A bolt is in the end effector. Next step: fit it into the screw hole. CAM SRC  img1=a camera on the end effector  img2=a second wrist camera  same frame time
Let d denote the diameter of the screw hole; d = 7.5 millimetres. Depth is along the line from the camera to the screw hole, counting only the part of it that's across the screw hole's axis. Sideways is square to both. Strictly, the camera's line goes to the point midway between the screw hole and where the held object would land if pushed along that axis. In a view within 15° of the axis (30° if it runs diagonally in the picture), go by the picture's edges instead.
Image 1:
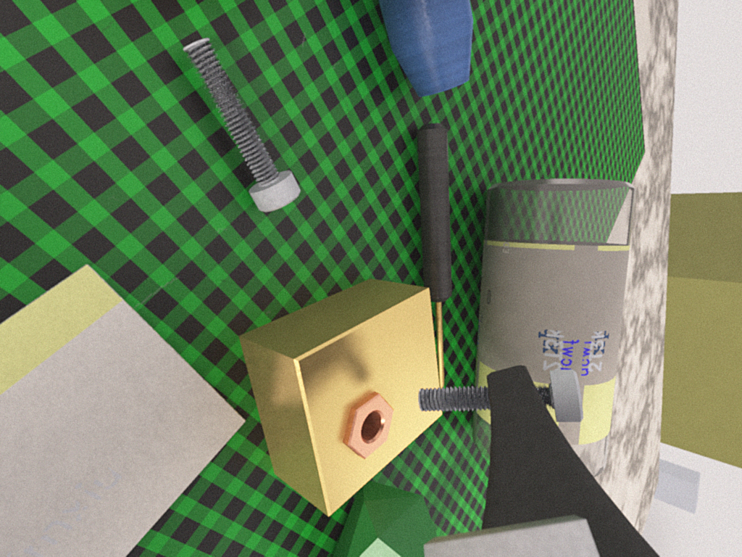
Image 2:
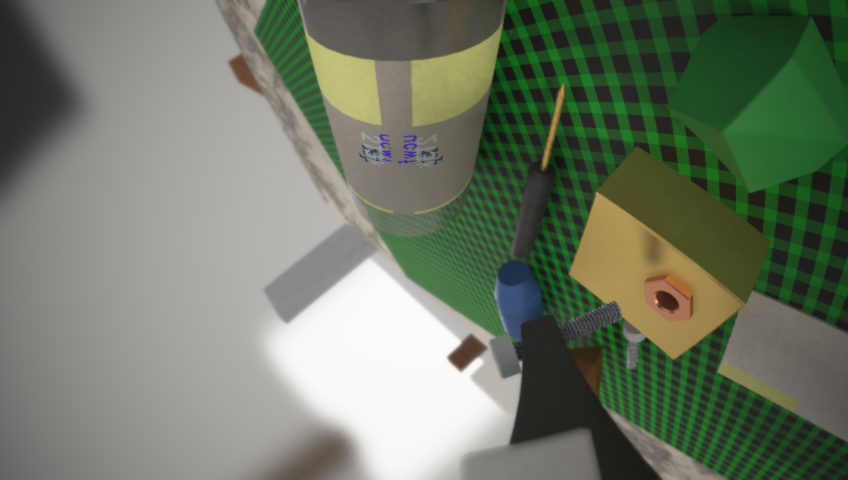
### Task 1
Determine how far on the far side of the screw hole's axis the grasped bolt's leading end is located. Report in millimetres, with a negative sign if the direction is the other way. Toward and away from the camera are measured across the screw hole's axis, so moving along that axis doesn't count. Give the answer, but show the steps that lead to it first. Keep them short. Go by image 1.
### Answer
Image 1: tip at (420, 399), screw hole at (373, 426)
Image 2: tip at (617, 310), screw hole at (666, 302)
Let g be the gap along the axis, d the offset away from image 1's camera, and s the offset downward in image 1
s ≈ -10.9 mm
In image 1 it looks 8.3 mm out along the axis: 0.79 g + 0.62 d + 0.04 s = 8.3
In image 2 it looks 9.6 mm out along the axis: 0.83 g - 0.44 d - 0.36 s = 9.6
Solving: g = 8.5 mm, d = 3.2 mm
Answer: 3.2

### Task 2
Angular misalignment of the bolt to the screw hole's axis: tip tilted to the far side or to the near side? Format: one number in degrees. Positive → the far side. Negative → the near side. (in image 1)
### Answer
-15

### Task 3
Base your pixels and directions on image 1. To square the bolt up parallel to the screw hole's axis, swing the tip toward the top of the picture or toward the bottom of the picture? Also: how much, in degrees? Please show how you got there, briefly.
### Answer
Tip at (420, 399)
30 mm back along its center line: (546, 396)
If it were straight, that would be at (536, 445)
The difference has a component of 53.6 px toward the top of the picture
At about 4.63 px/mm, that's 53.6 / 4.63 = 11.6 mm
Its back end leans asin(11.6 / 30) = 23° that way, so its tip points toward the bottom of the picture
Answer: 23° up
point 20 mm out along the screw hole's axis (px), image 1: (436, 458)
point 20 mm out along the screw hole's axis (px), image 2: (628, 356)
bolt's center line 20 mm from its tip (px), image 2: (553, 337)
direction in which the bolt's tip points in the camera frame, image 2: [0.94, -0.34, -0.05]
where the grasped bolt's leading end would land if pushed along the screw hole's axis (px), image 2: (633, 289)
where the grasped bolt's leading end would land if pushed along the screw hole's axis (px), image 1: (395, 390)
